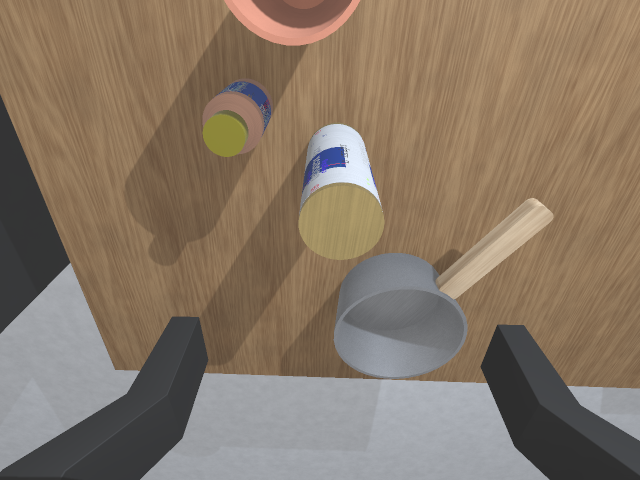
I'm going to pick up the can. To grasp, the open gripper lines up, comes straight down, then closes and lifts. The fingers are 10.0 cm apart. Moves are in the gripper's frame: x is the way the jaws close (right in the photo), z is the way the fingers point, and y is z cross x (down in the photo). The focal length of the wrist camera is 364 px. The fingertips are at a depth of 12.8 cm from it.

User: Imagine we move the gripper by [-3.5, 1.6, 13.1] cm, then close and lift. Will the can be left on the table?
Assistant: Yes
